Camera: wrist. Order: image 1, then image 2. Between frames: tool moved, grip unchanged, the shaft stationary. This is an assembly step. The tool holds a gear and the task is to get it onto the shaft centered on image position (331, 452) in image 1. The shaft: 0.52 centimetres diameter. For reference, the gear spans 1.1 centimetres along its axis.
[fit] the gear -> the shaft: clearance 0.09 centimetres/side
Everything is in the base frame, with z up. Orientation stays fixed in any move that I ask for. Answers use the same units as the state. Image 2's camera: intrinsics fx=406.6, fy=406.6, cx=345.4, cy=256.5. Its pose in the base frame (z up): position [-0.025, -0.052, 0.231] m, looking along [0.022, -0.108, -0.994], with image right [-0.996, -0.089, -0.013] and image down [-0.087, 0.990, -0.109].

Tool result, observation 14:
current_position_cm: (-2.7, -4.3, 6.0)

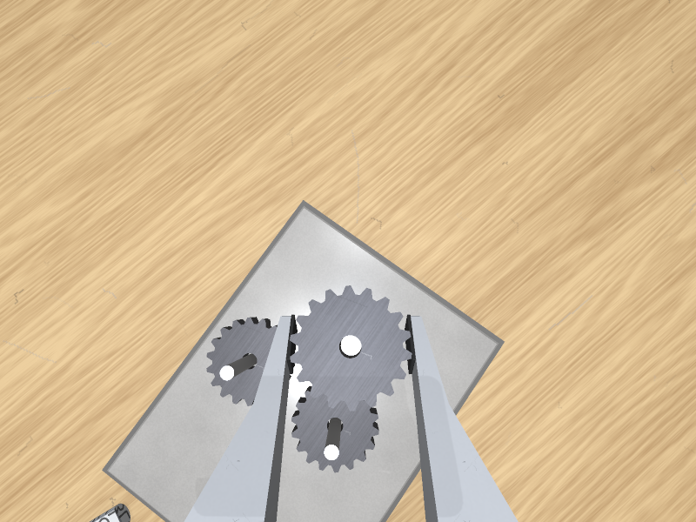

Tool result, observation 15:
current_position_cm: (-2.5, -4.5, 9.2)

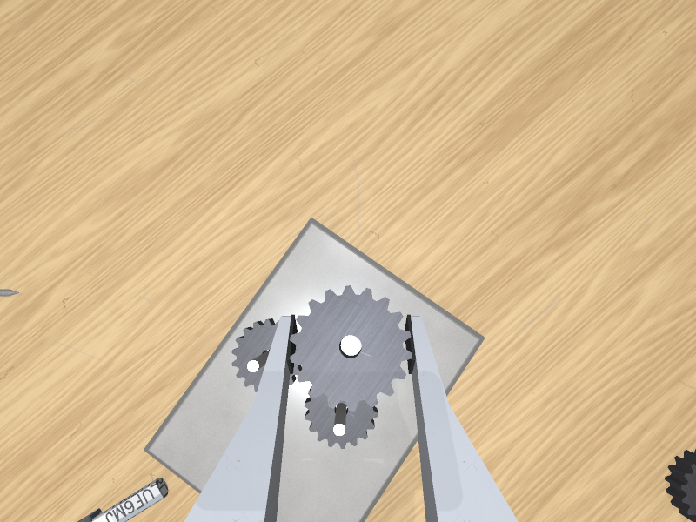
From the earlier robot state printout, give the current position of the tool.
(-2.5, -4.5, 9.2)
